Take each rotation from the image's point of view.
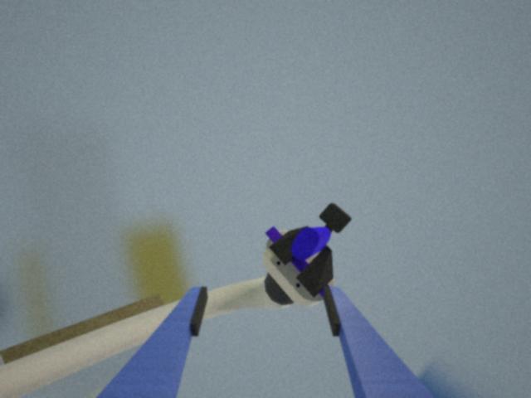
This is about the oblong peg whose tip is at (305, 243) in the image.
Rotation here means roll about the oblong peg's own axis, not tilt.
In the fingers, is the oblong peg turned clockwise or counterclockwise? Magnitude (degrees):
Counterclockwise, 14.1°
